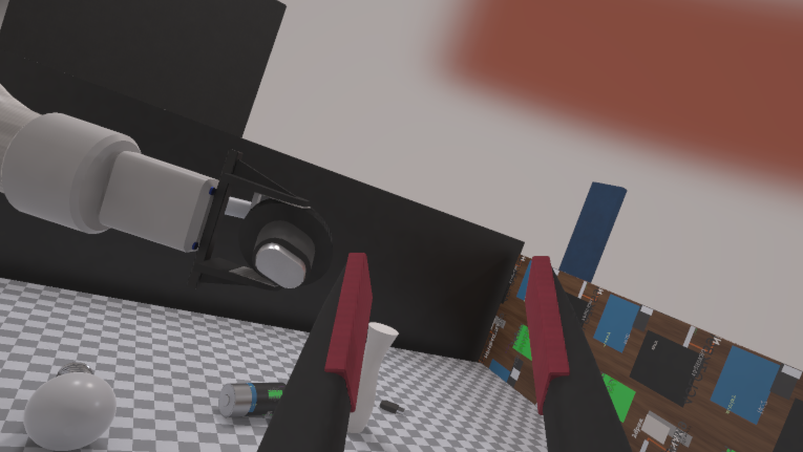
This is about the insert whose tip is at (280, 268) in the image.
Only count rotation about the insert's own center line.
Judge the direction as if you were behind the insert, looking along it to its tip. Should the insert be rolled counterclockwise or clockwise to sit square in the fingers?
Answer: Clockwise
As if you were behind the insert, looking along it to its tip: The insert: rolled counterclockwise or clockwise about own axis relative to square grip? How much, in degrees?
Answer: Counterclockwise, 20.4°
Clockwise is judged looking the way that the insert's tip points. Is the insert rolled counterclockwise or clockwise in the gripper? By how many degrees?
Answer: Counterclockwise, 20.4°
